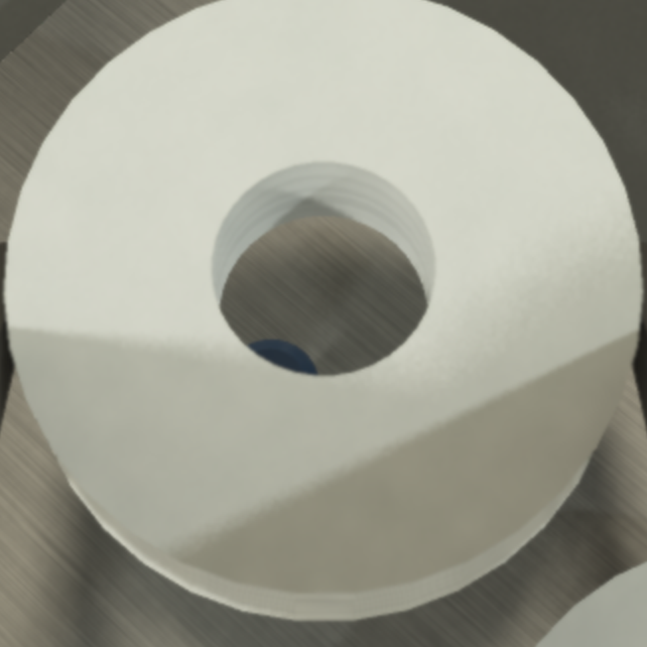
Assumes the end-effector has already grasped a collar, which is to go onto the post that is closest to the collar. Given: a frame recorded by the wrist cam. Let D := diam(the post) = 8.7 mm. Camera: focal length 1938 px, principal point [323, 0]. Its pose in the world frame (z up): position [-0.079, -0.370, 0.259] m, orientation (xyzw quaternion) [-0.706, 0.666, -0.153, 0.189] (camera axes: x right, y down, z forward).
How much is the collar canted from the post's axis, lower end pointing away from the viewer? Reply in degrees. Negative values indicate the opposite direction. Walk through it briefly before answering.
Lower end at [323, 314]
10 mm back along its center line: [323, 277]
If it were straight, that would be at [319, 274]
The difference has a component of 3.4 px toward the viewer
At about 11.58 px/mm, that's 3.4 / 11.58 = 0.3 mm
Its top leans asin(0.3 / 10) = 2° that way, so its lower end points away from the viewer
Answer: 2
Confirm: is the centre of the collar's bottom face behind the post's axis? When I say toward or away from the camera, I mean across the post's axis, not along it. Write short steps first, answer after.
Lower end at [323, 314], post at [269, 382]
Gap along the axis ≈ 2.7 mm
Pushed straight on, it lands at [324, 324]
Its miss has a component of 48.5 px away from the viewer
Scale that way ≈ 11.09 px/mm
Offset = 48.5 / 11.09 = 4.4 mm
Answer: Yes
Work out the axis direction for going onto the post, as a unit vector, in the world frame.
[0.00, 0.00, -1.00]
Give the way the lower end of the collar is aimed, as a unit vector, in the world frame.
[0.02, 0.04, -1.00]
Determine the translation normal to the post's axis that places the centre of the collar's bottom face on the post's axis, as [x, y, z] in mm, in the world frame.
[-5.5, 4.4, 0.0]
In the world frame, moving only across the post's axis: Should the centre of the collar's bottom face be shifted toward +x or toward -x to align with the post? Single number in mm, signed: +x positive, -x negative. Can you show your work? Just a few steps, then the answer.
Move to the right ≈ -5.5 mm, along [0.22, -0.98, 0.00]
Move away from the viewer ≈ -4.4 mm, along [0.98, 0.22, 0.00]
x: -5.5 × 0.22 + -4.4 × 0.98 = -5.5 mm
Answer: -5.5
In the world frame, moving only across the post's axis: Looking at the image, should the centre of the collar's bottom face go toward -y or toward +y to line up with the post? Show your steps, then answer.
Move to the right ≈ -5.5 mm, along [0.22, -0.98, 0.00]
Move away from the viewer ≈ -4.4 mm, along [0.98, 0.22, 0.00]
y: -5.5 × -0.98 + -4.4 × 0.22 = 4.4 mm
Answer: +y
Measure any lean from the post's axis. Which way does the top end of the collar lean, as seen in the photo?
Right
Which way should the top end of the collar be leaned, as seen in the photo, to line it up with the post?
Left
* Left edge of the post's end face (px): [234, 388]
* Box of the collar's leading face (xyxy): [27, 49, 619, 618]
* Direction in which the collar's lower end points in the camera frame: [0.00, 0.45, 0.89]
